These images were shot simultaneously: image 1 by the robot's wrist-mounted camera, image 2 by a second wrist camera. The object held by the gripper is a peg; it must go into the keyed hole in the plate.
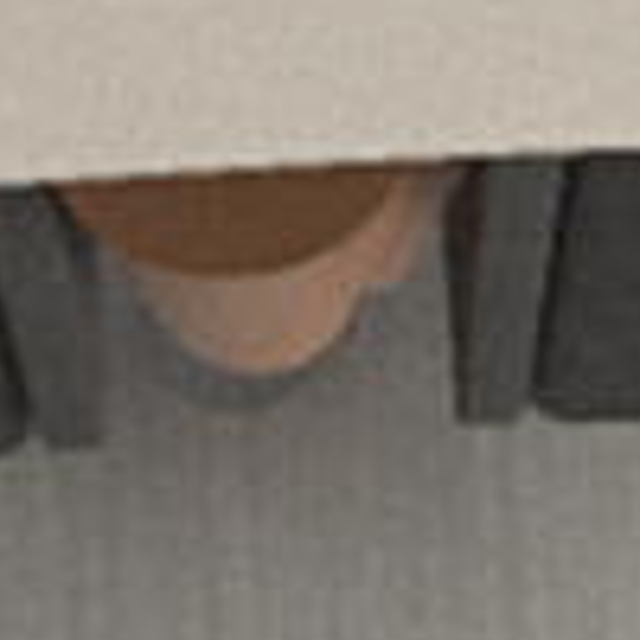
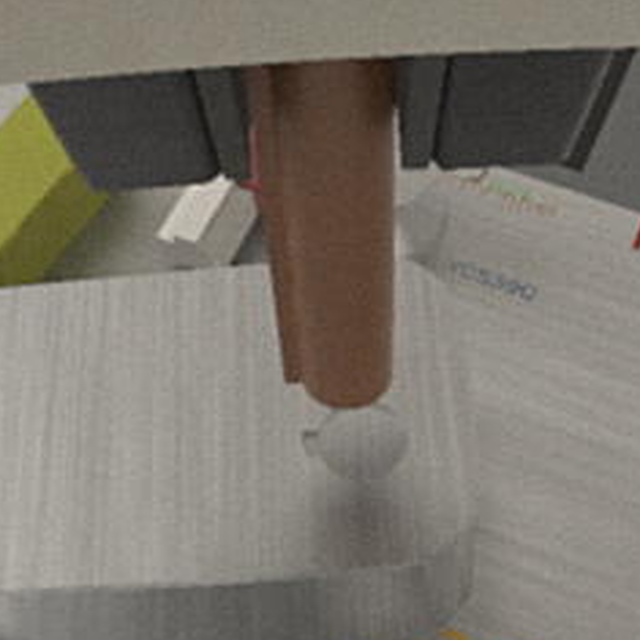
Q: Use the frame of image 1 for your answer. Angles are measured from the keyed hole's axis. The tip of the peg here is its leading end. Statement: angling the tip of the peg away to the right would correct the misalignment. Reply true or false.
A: false
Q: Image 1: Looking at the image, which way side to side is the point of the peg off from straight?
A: Right
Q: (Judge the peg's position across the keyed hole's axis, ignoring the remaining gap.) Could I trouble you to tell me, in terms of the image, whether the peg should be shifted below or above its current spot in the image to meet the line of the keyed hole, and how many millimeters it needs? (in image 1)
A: Below, 0.8 mm
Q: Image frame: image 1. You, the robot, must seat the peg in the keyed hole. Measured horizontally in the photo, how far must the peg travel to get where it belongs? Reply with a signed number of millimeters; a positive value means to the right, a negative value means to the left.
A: -0.8 mm
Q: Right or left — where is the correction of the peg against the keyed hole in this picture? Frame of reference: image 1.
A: Left
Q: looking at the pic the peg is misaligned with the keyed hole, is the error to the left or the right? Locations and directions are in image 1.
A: to the right
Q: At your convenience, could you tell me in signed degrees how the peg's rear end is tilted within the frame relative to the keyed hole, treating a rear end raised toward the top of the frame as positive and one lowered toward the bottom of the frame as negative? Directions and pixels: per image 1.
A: -1.6°
